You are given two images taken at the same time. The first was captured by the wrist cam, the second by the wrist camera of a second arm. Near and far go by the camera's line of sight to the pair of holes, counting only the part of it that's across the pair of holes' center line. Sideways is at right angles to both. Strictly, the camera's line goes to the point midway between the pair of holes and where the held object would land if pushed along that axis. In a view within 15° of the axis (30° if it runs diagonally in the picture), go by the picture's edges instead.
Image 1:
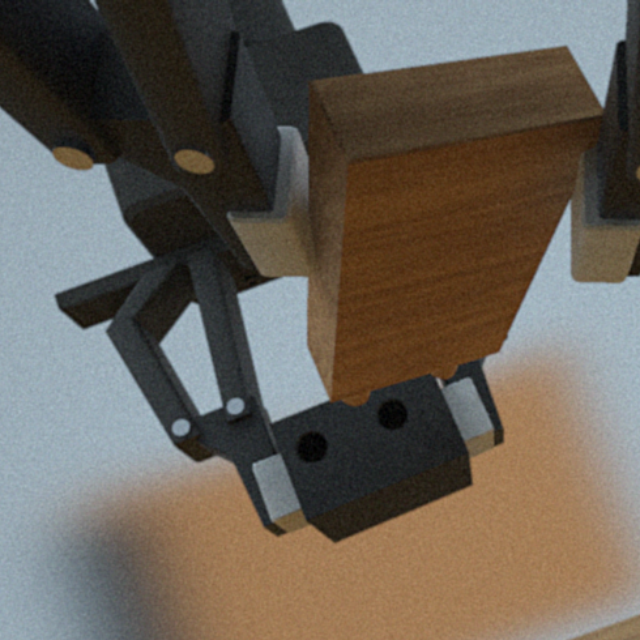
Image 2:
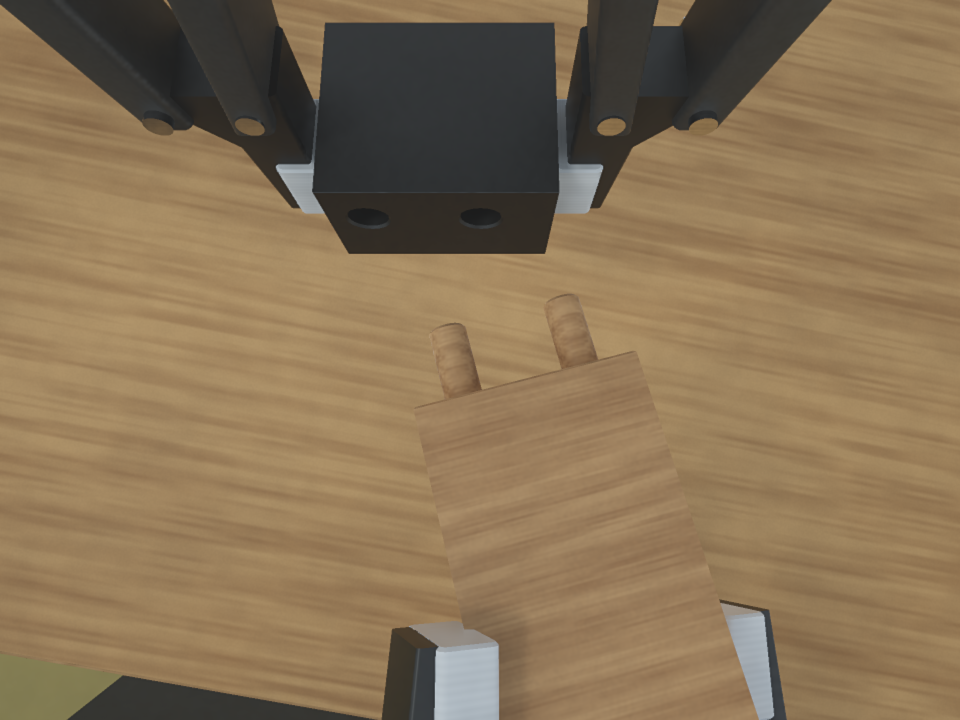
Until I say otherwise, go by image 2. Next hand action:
Tilt the held block's back end 15° to the left, pivoting on its leading end. Shift the held block 15 mm to the left and 1 mm away from the viewer. Then push it straight in.

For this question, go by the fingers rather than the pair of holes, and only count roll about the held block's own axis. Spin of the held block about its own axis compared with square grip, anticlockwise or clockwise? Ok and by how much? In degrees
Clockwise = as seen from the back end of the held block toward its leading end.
anticlockwise, 26°

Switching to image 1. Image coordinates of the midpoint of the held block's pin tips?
(398, 380)

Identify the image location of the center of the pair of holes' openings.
(352, 430)

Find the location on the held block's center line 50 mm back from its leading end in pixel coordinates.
(430, 249)

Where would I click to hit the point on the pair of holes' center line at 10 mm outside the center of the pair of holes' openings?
(345, 418)

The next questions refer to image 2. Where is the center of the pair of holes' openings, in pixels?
(424, 218)

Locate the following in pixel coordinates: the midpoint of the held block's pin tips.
(503, 314)

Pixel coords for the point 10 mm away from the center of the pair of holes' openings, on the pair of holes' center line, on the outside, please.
(423, 266)

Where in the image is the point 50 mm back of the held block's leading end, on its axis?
(580, 589)

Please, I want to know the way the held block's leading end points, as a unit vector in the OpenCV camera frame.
[-0.25, -0.94, 0.24]

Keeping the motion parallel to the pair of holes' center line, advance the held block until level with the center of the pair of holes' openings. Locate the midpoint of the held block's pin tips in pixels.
(503, 218)

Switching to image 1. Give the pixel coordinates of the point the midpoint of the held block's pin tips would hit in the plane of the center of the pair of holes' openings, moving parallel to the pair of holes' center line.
(407, 407)
